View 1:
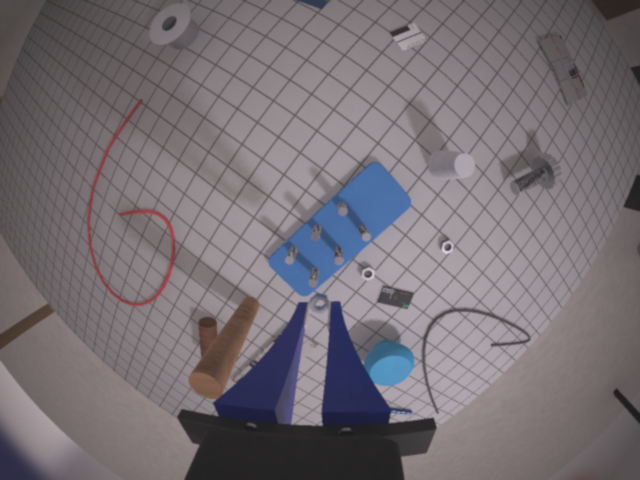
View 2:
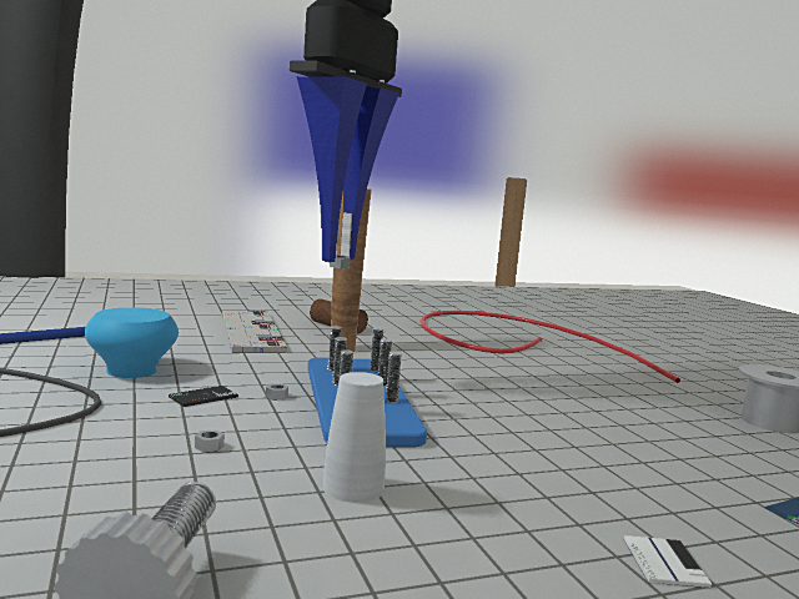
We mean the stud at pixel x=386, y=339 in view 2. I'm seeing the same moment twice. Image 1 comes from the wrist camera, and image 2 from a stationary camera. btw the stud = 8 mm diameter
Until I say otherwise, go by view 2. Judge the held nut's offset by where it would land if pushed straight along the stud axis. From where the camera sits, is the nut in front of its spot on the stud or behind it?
behind
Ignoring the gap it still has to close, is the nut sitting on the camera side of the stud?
No
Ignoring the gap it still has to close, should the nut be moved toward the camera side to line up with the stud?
Yes
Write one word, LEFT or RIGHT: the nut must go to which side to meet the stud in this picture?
RIGHT
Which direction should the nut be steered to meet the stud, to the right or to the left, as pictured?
It should be steered to the right.
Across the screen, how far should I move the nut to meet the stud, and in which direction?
34.6 mm to the right
